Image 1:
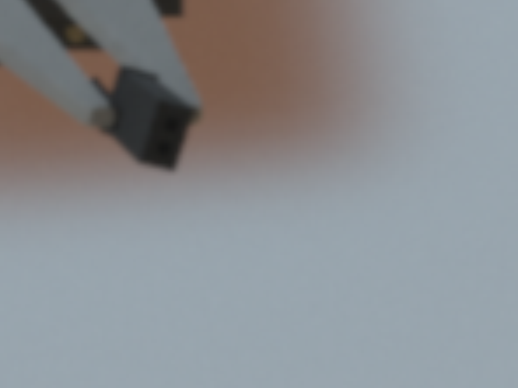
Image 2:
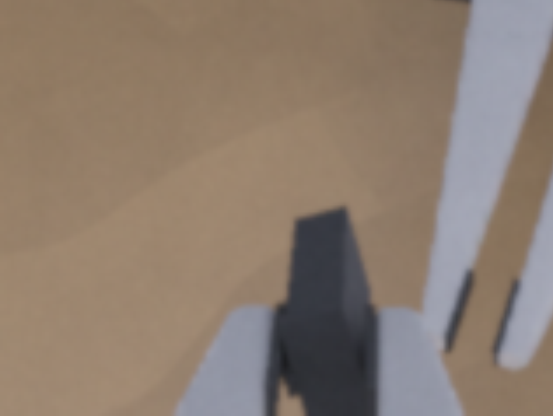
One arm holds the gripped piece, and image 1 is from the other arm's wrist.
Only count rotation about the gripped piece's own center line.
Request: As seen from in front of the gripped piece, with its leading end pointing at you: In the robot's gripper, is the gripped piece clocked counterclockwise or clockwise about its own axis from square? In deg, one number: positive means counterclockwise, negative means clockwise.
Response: -15.9
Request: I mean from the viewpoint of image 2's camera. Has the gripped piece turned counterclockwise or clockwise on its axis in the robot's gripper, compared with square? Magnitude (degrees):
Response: Counterclockwise, 15.9 degrees
